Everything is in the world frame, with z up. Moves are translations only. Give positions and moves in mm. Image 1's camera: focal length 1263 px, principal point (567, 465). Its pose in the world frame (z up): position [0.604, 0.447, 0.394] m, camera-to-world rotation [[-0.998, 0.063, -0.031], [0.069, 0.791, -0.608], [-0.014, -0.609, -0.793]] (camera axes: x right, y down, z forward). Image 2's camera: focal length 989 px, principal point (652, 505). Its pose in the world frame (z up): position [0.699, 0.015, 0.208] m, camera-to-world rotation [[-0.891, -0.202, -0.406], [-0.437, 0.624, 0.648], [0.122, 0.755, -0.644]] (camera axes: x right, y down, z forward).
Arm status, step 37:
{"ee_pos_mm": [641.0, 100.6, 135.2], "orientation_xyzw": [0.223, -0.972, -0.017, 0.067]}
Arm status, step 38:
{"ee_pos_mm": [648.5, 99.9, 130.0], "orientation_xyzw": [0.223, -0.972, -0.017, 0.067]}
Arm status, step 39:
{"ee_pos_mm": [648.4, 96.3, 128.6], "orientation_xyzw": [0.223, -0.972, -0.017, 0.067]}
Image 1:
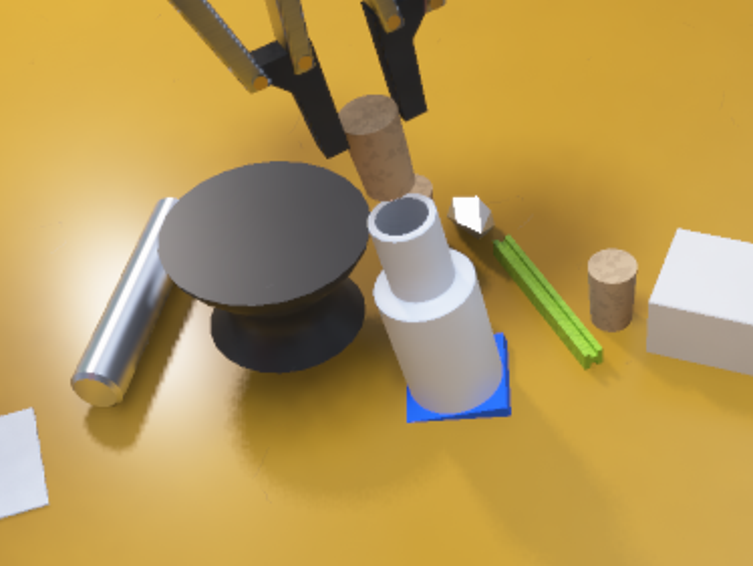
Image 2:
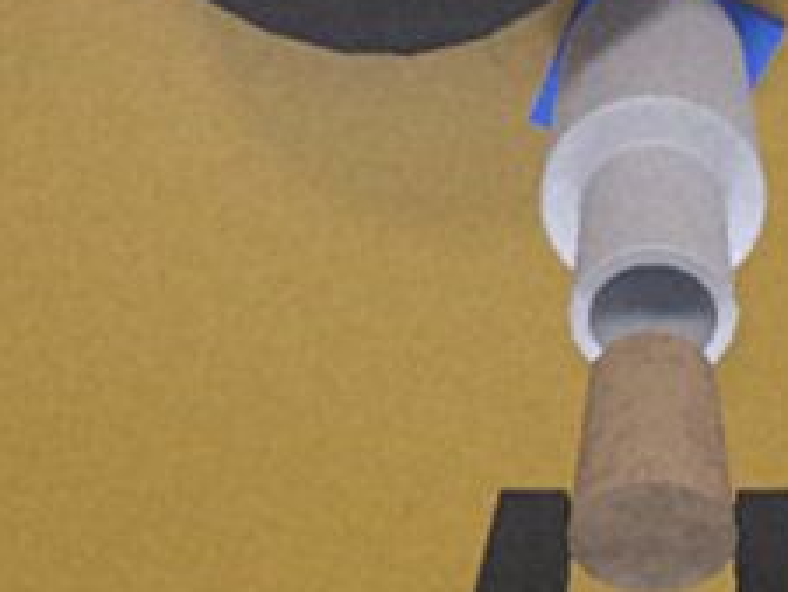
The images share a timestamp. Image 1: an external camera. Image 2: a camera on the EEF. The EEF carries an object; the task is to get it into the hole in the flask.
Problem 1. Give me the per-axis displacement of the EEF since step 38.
[-0.1, -3.6, -1.4]
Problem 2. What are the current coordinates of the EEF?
[648.4, 96.3, 128.6]
